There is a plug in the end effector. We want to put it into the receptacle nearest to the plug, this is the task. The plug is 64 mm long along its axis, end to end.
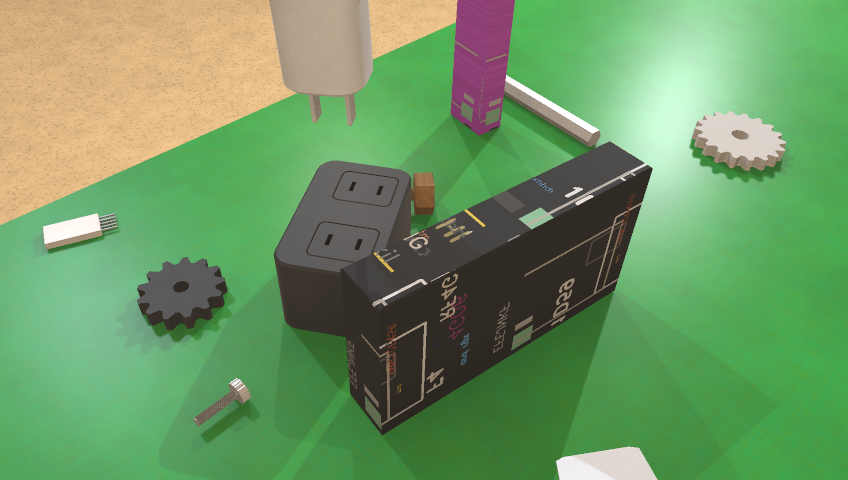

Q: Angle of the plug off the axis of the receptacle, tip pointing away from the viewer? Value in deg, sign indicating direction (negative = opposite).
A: -1
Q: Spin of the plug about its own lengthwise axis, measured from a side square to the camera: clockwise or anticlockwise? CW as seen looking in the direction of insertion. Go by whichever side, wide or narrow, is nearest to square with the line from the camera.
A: clockwise
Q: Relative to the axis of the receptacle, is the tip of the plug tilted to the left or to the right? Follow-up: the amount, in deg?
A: right, 2°
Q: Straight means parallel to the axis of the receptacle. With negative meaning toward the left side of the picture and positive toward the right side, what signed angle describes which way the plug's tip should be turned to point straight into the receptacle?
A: -2°
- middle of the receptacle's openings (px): (343, 242)
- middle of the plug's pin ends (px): (334, 120)
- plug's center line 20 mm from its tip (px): (328, 68)
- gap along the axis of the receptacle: 59 mm
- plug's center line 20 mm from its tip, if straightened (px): (330, 69)
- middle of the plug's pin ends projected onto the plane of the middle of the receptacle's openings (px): (343, 242)
